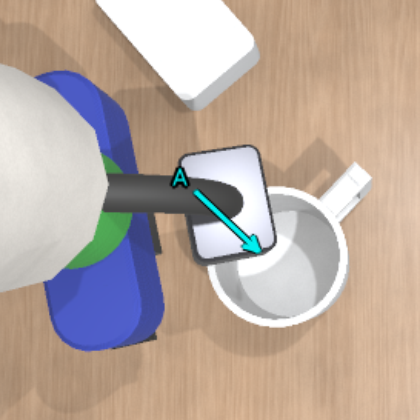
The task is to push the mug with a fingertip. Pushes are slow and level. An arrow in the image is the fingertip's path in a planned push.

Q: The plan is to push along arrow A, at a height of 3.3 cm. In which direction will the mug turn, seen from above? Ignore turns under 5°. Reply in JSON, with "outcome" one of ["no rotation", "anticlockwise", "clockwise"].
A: {"outcome": "anticlockwise"}
